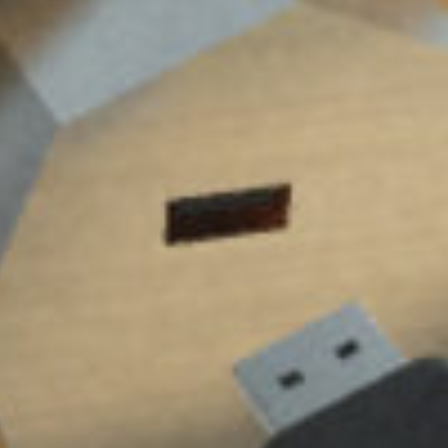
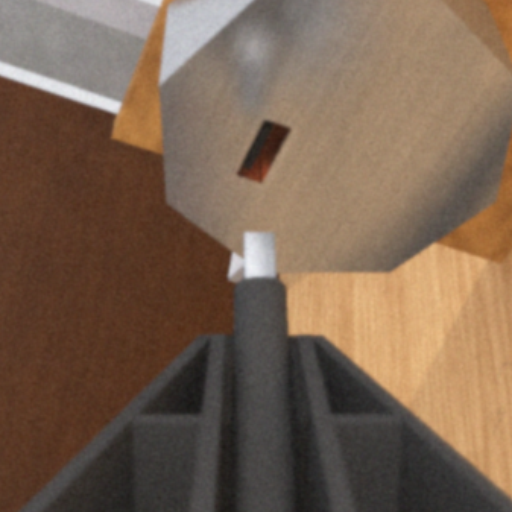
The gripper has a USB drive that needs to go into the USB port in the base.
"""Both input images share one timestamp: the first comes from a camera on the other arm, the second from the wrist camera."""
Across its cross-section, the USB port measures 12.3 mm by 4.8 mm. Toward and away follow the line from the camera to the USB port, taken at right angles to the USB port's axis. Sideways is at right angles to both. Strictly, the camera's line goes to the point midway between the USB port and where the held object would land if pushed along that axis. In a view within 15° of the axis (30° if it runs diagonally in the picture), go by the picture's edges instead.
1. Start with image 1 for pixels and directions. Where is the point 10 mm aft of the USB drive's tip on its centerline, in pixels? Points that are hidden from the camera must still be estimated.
[347, 411]

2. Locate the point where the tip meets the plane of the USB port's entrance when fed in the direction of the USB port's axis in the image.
[198, 217]

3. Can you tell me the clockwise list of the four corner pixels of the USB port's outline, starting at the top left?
[165, 199], [291, 182], [287, 229], [163, 246]

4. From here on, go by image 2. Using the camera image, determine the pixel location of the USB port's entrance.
[263, 151]

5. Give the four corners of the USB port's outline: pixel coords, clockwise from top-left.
[264, 118], [291, 128], [261, 183], [235, 175]

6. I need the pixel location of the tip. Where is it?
[258, 262]

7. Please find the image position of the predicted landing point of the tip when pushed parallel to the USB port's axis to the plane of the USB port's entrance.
[255, 164]

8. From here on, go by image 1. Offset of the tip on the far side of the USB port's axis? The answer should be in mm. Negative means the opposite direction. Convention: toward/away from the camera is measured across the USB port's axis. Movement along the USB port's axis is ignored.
-1.8

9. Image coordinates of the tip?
[300, 350]

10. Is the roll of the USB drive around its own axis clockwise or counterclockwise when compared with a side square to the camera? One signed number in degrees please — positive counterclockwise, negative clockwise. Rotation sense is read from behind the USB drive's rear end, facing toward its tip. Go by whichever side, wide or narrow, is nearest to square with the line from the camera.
-13

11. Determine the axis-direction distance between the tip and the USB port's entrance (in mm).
24.1 mm

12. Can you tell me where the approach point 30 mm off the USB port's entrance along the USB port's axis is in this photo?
[359, 382]

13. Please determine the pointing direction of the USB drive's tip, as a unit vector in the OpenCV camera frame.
[-0.36, -0.56, 0.74]

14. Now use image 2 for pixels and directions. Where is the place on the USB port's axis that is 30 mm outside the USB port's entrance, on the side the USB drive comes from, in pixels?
[268, 276]

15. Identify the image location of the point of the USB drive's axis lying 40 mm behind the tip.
[263, 494]

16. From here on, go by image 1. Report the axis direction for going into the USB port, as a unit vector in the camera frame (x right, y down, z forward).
[-0.36, -0.57, 0.74]

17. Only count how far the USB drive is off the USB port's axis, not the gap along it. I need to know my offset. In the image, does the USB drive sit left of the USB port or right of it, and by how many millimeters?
Left of it, 2.3 mm

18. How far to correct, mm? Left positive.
-2.3 mm

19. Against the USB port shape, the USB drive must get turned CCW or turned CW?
CW

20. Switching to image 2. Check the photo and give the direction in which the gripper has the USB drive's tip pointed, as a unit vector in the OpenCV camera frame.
[0.00, -0.64, 0.76]

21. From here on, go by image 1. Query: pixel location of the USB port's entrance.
[227, 214]

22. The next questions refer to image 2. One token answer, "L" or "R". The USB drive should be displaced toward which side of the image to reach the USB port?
R

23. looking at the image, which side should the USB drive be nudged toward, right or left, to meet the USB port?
right
